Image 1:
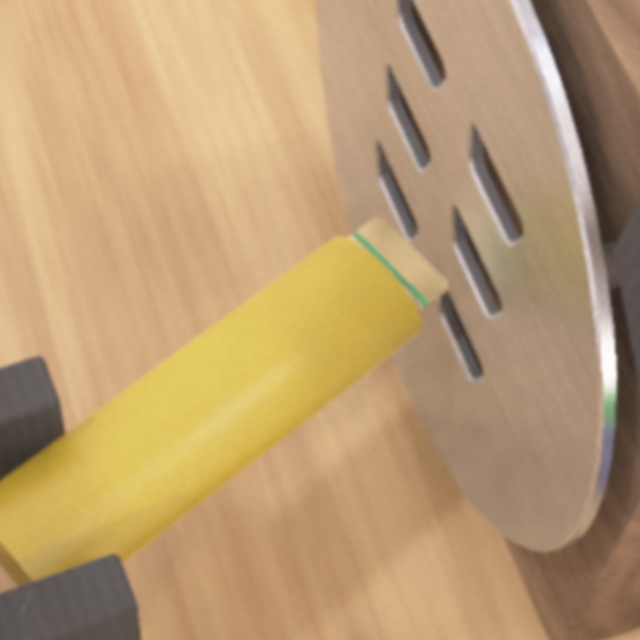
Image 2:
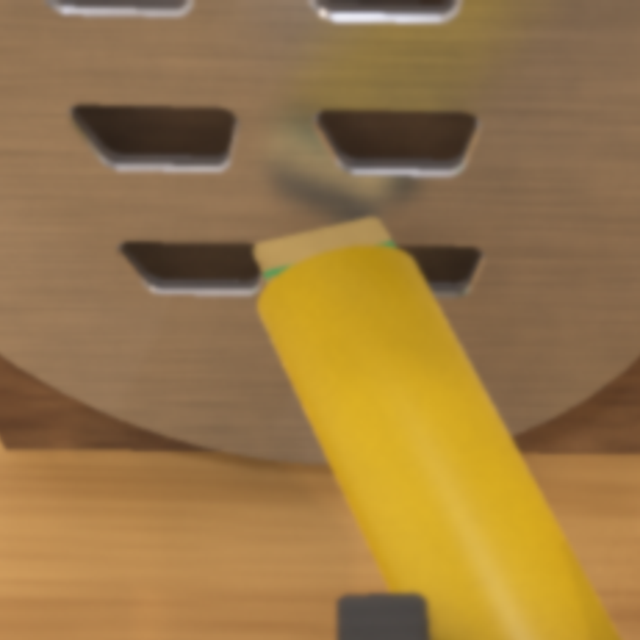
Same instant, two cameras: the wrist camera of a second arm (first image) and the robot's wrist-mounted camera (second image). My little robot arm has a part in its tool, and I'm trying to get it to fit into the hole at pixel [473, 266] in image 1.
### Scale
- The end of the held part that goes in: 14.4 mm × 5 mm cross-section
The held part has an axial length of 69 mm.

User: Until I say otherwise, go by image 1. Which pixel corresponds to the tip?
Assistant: [412, 258]
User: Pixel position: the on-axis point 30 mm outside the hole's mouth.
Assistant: [253, 329]
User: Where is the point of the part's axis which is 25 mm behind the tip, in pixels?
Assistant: [276, 360]
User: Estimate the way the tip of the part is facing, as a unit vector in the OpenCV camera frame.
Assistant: [0.75, -0.57, 0.34]
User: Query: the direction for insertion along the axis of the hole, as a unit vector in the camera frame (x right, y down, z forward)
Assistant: [0.95, -0.28, 0.15]
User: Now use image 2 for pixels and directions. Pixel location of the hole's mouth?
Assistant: [398, 143]
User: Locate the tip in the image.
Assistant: [317, 248]
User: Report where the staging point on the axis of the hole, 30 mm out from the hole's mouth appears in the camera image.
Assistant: [389, 373]
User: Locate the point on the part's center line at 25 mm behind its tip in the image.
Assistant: [401, 412]
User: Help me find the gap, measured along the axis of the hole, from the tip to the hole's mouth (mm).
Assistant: 3.8
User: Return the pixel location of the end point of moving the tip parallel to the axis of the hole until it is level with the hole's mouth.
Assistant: [319, 222]
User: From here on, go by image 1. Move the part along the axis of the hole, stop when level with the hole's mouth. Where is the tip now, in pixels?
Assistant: [437, 251]
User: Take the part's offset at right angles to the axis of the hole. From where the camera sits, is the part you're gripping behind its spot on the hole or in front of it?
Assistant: Behind
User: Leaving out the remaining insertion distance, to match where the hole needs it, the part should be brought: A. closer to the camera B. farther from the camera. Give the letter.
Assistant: A
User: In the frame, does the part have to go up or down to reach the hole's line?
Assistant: It has to go down in the frame.
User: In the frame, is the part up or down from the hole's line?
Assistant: It's up from the line in the frame.
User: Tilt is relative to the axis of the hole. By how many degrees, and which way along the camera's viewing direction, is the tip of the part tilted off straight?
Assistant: 14° away from the camera
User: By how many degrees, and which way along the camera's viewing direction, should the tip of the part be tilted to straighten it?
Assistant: 14° toward the camera
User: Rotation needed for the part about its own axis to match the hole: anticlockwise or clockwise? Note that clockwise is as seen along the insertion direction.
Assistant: anticlockwise
